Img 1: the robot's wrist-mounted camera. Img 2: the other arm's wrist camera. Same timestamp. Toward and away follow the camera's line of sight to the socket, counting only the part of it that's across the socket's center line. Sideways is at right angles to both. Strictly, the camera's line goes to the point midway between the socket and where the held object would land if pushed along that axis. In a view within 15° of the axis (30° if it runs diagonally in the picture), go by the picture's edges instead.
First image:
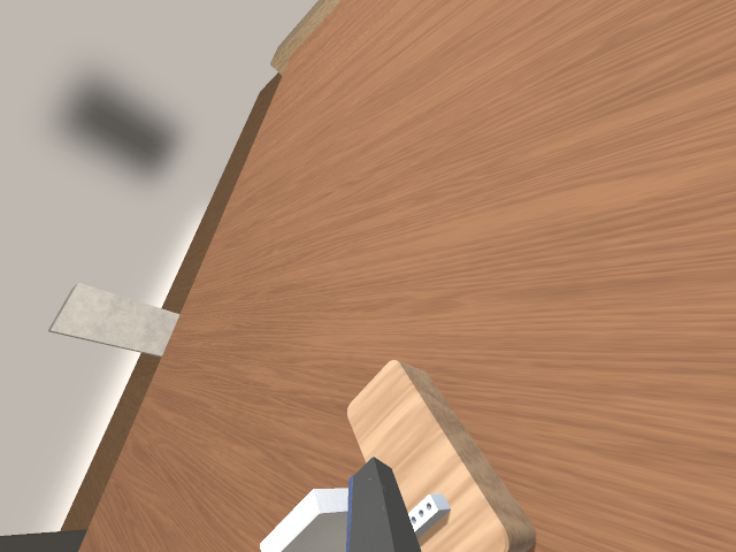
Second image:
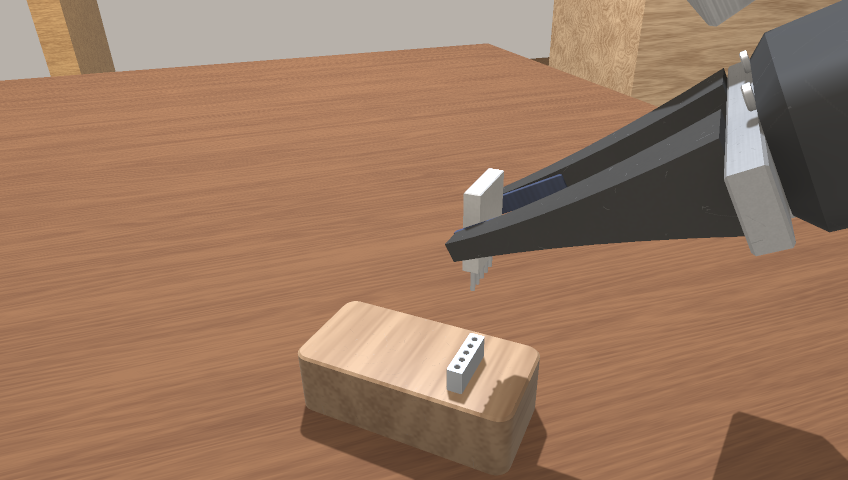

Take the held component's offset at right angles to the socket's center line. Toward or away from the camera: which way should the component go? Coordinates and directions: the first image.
Away from the camera

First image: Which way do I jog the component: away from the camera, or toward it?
away

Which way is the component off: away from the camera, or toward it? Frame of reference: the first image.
toward

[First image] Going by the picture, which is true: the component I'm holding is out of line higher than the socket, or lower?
higher

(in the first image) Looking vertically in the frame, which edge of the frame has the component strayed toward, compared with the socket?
The top edge
